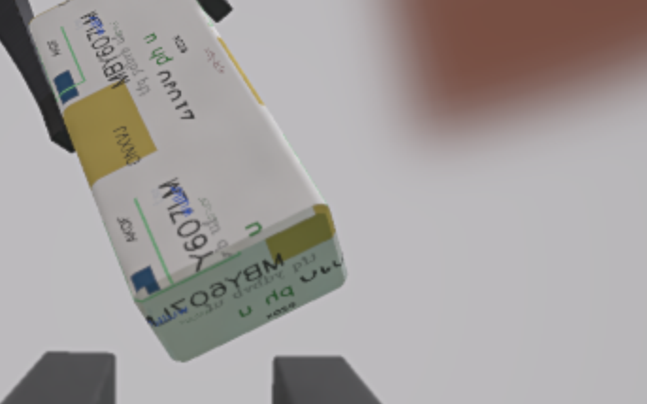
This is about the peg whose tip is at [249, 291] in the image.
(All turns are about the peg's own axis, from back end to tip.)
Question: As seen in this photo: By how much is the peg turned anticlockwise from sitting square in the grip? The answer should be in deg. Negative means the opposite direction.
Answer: -21

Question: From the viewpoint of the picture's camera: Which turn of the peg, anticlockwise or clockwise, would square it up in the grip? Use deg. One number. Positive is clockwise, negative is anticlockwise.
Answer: -21

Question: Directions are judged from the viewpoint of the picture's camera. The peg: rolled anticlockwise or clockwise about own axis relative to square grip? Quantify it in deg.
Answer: Clockwise, 21 degrees

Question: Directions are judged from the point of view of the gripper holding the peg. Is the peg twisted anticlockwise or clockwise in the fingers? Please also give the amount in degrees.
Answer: Anticlockwise, 21 degrees
